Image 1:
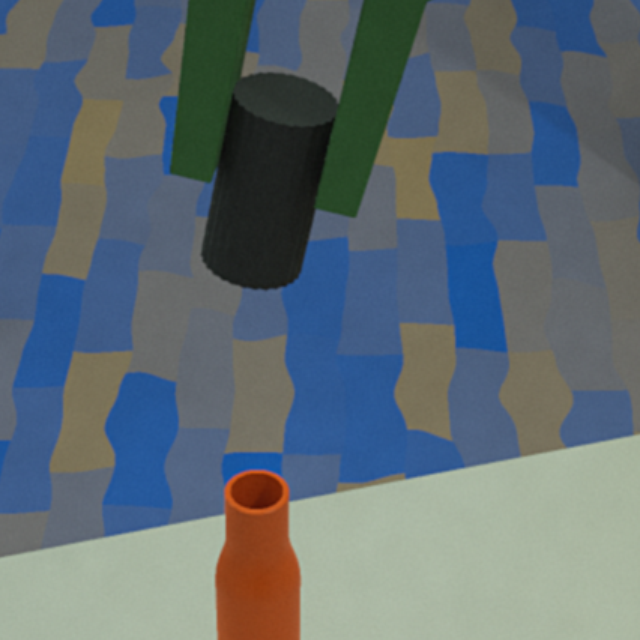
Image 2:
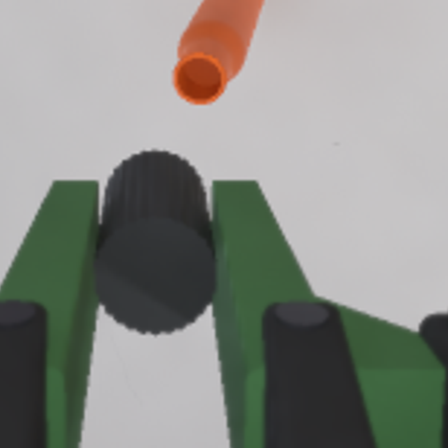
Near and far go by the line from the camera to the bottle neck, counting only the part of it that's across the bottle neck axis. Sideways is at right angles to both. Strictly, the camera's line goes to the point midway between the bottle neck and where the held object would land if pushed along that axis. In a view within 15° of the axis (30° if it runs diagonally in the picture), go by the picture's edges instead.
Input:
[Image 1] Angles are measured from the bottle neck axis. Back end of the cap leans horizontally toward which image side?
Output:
Right
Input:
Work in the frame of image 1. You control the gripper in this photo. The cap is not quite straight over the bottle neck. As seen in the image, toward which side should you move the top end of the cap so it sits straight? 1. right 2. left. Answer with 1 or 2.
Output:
2
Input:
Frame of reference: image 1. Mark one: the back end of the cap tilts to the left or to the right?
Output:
right
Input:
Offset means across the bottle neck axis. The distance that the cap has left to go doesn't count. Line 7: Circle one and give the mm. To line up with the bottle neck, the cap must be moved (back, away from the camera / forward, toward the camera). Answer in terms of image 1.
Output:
Back, away from the camera, 3.3 mm
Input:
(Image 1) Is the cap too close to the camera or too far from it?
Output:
Too close
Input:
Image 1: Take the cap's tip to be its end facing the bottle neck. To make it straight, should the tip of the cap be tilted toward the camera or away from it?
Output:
The tip should be tilted 2.8° away from the camera.
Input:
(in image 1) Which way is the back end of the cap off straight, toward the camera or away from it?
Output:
Away from the camera, by 2.8°.
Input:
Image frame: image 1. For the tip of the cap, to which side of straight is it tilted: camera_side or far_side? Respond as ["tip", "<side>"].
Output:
["tip", "camera_side"]
